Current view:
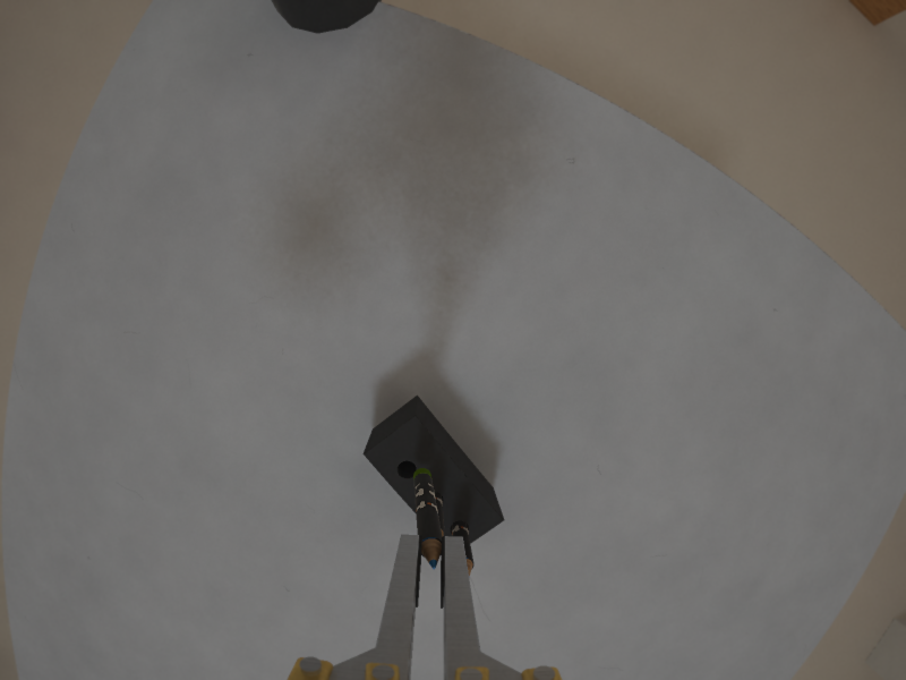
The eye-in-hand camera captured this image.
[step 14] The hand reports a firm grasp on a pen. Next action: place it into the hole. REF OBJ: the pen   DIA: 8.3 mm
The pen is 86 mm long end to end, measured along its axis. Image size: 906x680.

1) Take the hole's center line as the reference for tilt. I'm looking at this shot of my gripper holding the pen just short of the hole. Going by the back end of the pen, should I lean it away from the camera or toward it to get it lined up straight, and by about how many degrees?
Away from the camera, 3°
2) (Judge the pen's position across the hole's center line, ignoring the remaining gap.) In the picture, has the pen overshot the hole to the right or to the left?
It has overshot to the right.
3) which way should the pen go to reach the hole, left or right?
left
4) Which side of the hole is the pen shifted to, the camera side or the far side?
The camera side, 1.2 mm.
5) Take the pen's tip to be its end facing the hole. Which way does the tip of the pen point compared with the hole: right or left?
Left
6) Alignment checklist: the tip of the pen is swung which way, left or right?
left
